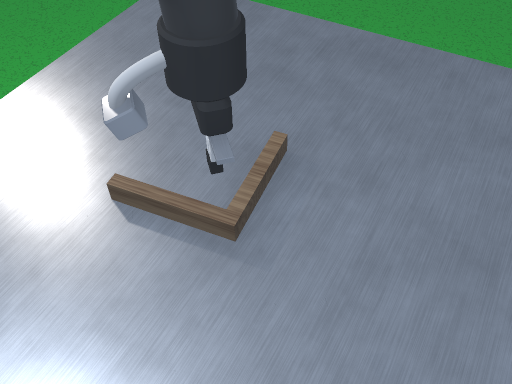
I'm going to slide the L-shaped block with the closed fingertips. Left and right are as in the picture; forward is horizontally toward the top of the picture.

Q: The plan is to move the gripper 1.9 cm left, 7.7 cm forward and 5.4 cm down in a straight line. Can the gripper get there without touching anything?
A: Yes.
